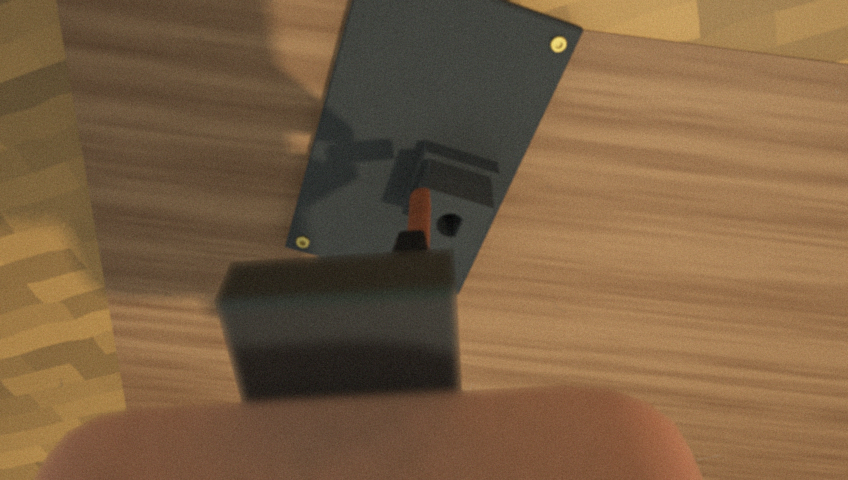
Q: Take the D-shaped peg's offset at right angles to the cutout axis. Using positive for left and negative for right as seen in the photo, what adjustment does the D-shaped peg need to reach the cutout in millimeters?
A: -7.9 mm
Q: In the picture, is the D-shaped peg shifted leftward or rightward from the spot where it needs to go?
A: It's shifted leftward.
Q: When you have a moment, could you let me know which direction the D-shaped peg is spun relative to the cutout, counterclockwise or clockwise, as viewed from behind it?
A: Counterclockwise
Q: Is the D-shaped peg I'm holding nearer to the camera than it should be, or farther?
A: It's nearer than it should be.
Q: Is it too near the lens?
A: Yes
